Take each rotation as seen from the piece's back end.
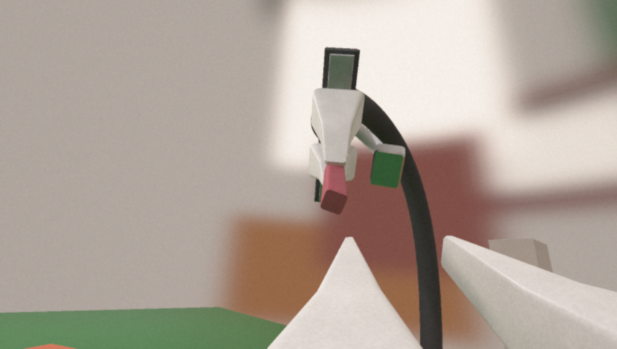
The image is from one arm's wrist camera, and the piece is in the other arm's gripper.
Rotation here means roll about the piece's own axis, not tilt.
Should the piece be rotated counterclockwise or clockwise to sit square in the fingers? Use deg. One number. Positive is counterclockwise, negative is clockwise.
-15.5
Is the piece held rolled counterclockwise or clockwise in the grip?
counterclockwise
